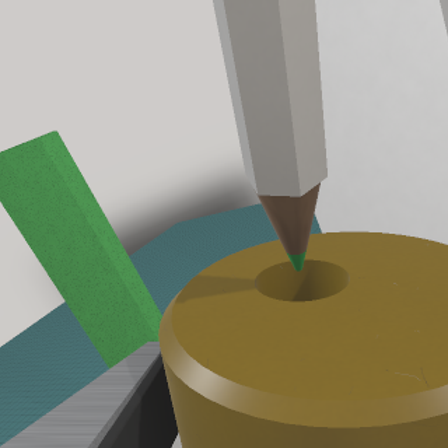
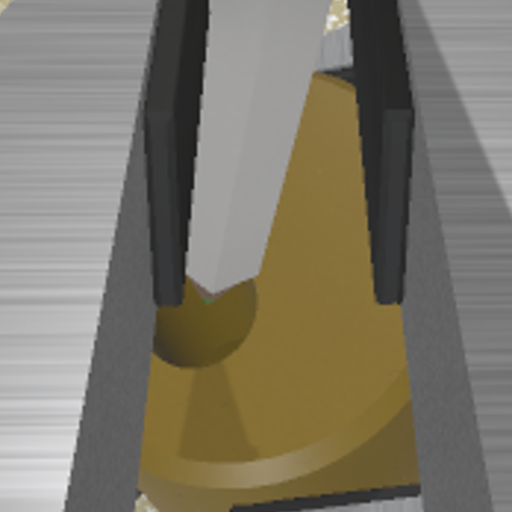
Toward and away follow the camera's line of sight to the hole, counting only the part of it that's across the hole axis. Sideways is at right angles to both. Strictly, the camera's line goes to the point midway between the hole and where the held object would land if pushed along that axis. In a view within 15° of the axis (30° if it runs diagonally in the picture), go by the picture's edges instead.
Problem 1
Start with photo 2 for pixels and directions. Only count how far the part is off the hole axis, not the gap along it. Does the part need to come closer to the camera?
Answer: No.
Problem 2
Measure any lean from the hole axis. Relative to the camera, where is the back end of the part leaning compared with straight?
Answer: Toward the camera
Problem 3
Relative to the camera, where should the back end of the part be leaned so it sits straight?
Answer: Away from the camera
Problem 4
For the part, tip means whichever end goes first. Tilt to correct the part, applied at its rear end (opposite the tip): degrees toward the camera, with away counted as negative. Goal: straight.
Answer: -8°
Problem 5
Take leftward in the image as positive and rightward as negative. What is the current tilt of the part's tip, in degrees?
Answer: 13°
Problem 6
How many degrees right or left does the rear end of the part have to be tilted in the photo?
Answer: 13° left.
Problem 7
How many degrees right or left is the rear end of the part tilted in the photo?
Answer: 13° right.
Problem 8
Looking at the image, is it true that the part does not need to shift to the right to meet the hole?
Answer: Yes
